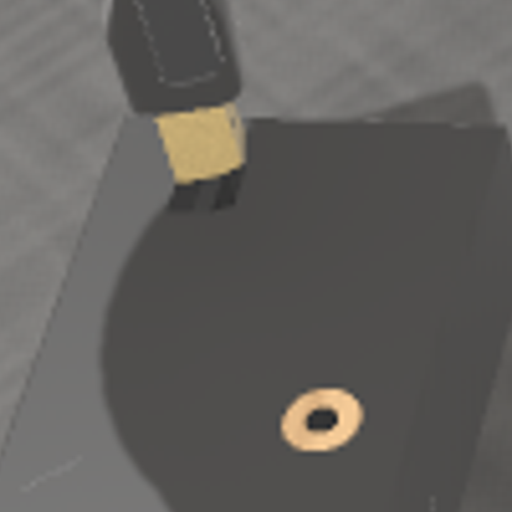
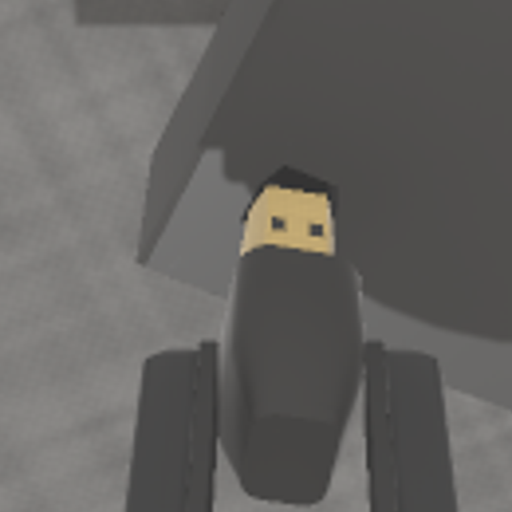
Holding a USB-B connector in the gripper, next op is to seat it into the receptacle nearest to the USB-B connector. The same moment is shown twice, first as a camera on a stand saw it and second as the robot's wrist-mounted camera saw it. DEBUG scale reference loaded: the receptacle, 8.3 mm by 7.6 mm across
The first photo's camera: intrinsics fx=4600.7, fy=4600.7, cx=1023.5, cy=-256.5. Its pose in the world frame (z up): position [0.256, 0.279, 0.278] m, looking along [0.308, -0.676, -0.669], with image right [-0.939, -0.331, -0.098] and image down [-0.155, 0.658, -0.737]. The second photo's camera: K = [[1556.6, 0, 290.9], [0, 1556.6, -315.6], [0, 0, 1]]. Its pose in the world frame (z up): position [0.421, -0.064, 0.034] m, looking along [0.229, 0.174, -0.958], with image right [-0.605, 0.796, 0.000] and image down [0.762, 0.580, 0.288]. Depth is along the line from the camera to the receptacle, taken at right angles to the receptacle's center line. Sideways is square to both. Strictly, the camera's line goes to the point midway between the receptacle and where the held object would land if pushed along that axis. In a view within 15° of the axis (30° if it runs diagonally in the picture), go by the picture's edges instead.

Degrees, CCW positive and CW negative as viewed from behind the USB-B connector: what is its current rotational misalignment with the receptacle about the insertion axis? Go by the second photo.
14°

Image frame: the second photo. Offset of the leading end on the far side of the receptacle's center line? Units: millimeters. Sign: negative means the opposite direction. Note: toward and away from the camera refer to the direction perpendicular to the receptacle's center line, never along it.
-1.4

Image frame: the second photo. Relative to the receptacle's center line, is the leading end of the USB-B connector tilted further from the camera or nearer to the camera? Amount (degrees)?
0°

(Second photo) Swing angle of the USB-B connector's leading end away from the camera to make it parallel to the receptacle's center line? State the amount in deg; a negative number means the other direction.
0
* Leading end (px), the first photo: (210, 153)
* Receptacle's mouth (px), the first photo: (207, 185)
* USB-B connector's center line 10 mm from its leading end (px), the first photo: (191, 91)
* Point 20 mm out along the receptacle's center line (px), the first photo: (168, 62)
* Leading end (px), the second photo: (289, 222)
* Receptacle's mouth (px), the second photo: (295, 207)
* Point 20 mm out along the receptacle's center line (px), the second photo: (295, 351)
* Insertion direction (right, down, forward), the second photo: [0.00, -0.29, 0.96]
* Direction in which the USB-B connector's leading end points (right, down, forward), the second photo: [0.00, -0.29, 0.96]
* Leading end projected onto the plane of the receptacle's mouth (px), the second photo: (289, 194)
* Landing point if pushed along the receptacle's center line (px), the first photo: (218, 179)
